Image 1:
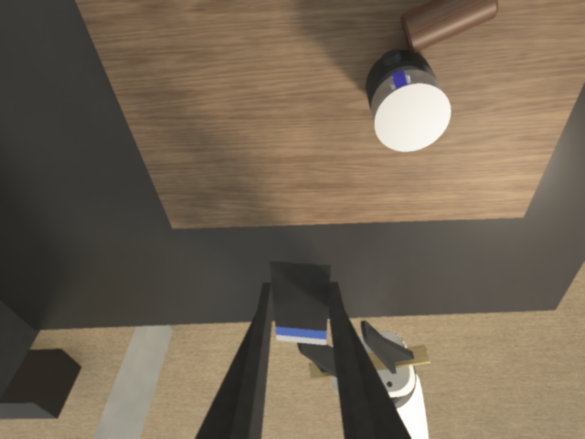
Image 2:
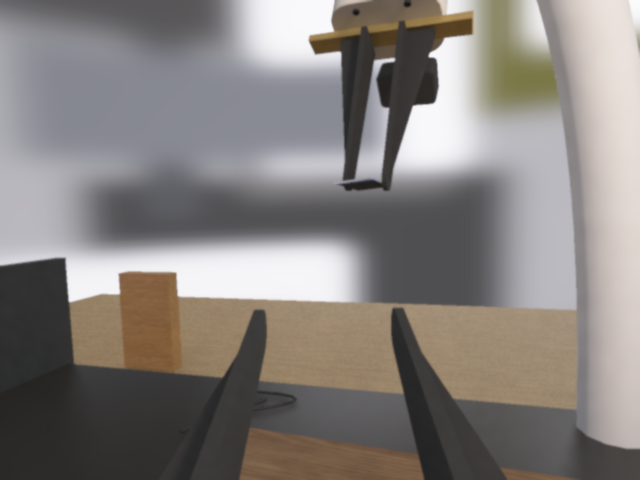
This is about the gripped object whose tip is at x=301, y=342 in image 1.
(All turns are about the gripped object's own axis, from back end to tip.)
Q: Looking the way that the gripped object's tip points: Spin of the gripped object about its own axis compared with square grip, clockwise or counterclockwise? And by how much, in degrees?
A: 7.0° clockwise
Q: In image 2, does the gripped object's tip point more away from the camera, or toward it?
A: toward
